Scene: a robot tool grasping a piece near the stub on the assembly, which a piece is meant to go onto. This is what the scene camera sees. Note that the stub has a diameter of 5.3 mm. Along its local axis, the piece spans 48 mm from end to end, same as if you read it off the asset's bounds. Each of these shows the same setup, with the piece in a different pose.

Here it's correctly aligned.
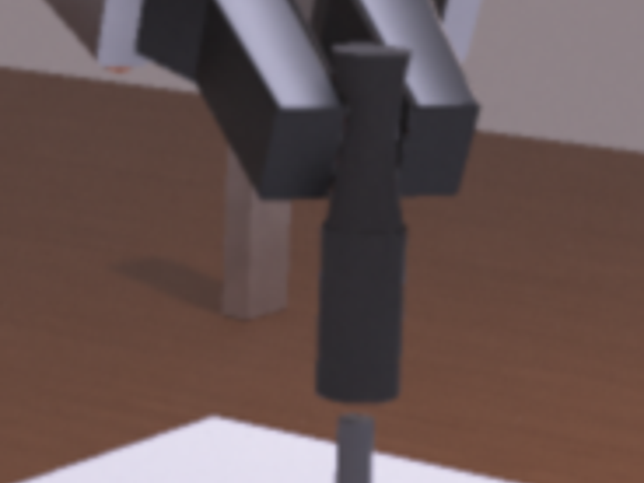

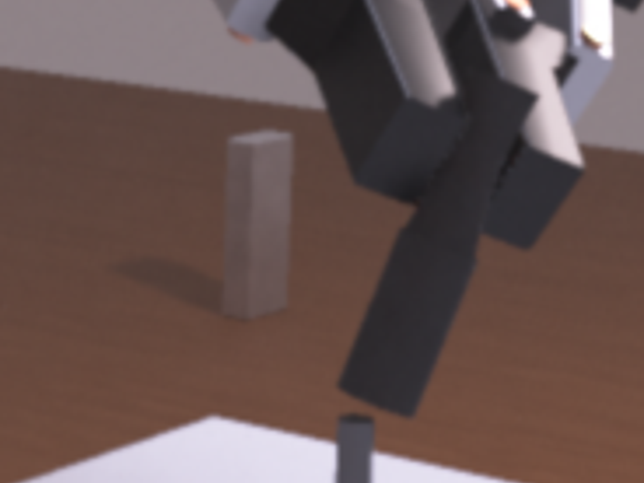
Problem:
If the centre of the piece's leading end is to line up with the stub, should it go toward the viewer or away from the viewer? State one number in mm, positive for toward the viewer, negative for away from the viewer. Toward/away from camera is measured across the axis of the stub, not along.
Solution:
1
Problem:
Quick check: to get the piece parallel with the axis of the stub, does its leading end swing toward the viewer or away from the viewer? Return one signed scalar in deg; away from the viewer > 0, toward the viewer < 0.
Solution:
8.8
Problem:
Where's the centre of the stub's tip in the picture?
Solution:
(356, 418)
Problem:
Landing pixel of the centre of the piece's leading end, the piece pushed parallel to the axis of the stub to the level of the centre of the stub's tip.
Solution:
(374, 417)
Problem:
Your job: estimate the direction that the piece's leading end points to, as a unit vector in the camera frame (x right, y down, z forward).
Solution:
[-0.37, 0.92, 0.09]

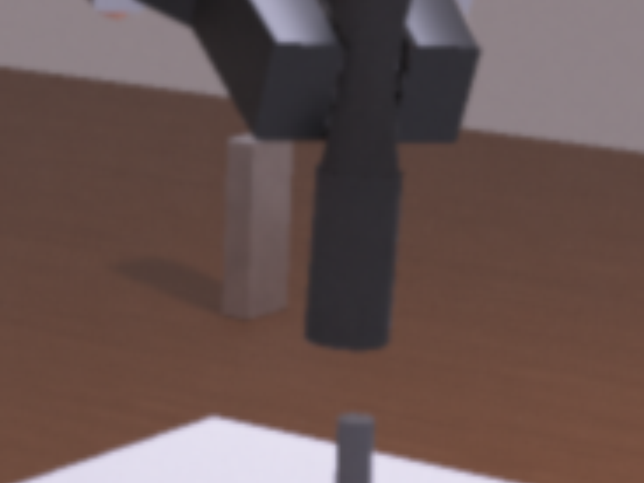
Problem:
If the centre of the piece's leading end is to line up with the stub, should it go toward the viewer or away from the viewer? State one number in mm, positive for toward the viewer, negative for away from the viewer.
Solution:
-4
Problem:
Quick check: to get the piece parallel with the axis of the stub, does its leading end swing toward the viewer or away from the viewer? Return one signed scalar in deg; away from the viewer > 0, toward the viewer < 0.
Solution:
0.7
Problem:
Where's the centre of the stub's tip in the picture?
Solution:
(356, 418)
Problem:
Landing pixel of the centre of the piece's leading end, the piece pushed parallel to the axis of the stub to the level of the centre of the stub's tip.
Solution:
(342, 425)
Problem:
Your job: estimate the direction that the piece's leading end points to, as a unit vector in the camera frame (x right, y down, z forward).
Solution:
[-0.07, 0.97, 0.22]

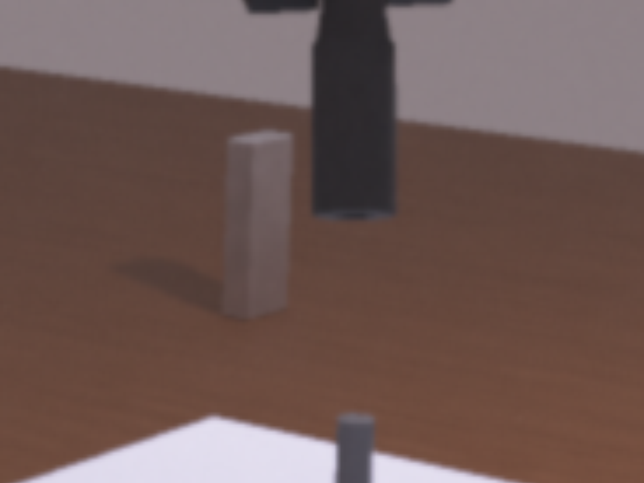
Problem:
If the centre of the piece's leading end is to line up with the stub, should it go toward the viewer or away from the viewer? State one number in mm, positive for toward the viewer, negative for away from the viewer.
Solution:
4
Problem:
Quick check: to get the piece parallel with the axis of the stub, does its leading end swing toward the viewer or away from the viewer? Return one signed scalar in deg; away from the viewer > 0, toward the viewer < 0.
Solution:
17.0
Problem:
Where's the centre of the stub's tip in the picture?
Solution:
(356, 418)
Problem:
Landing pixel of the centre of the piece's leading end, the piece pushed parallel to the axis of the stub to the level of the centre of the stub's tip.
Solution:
(346, 411)
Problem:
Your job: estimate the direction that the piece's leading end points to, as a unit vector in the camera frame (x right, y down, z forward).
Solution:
[0.00, 1.00, -0.06]

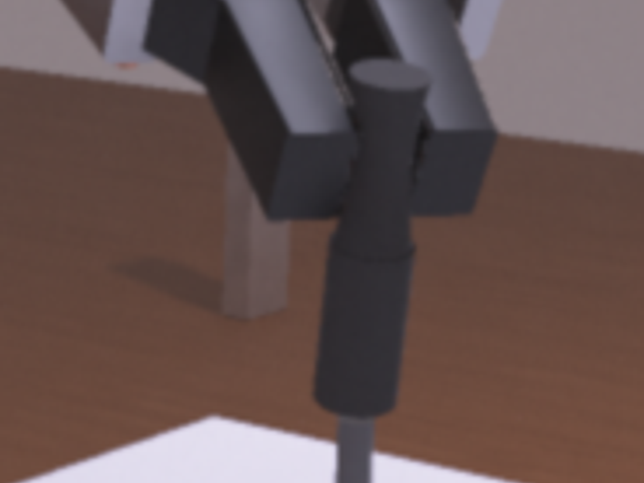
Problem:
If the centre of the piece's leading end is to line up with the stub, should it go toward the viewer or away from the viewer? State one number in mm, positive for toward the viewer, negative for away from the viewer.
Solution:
-1
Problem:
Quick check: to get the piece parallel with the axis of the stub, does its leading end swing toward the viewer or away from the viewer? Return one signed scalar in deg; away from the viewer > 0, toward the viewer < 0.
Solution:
-12.3
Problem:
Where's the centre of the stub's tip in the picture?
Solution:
(356, 418)
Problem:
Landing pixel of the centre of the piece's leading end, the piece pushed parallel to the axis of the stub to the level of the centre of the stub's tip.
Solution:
(353, 420)
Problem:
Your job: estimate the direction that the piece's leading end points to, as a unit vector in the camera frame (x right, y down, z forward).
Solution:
[-0.08, 0.89, 0.44]

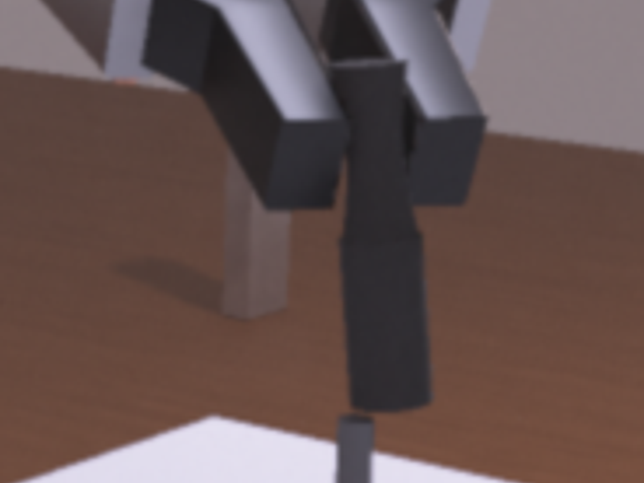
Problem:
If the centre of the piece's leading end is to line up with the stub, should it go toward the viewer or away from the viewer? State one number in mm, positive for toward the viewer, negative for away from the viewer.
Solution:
4
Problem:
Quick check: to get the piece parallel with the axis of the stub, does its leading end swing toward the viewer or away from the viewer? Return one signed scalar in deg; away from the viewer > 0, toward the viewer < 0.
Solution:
3.2
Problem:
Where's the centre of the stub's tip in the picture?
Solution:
(356, 418)
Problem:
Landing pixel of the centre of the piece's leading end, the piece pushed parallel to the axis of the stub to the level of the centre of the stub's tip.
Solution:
(391, 413)
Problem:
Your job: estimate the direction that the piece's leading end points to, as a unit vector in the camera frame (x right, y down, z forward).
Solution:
[0.07, 0.98, 0.17]

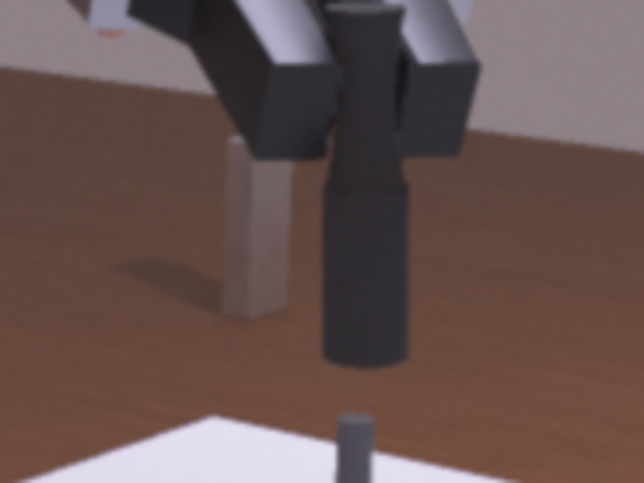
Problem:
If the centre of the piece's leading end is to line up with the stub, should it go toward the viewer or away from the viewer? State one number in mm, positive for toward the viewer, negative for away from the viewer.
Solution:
-4
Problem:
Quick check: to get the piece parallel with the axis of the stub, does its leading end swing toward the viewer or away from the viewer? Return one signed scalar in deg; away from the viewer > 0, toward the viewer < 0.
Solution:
-1.1
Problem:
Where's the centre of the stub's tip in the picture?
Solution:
(356, 418)
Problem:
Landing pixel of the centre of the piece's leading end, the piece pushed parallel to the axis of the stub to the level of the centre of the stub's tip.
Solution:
(362, 427)
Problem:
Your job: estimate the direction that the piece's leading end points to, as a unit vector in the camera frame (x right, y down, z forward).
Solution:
[0.01, 0.97, 0.25]

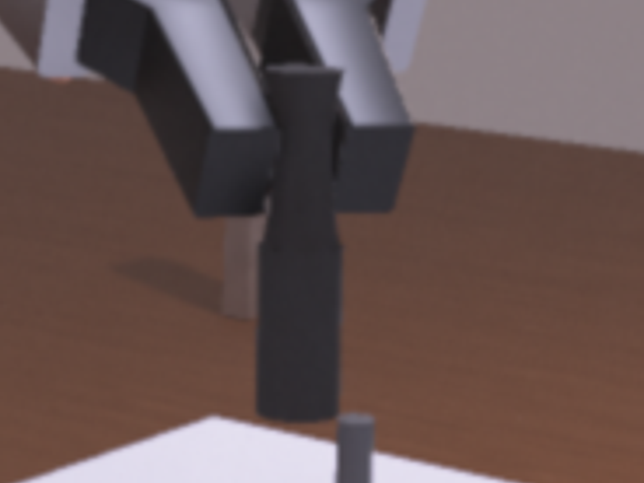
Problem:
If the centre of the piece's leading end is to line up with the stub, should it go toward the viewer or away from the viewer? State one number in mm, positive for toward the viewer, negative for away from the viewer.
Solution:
-1
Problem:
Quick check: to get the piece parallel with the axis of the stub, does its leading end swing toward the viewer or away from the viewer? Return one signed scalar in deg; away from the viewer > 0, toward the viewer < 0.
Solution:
3.0
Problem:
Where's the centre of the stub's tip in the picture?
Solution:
(356, 418)
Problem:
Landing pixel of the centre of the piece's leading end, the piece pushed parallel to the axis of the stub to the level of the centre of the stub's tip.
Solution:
(297, 417)
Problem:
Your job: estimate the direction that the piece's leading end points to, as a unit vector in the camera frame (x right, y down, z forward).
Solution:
[-0.02, 0.98, 0.18]
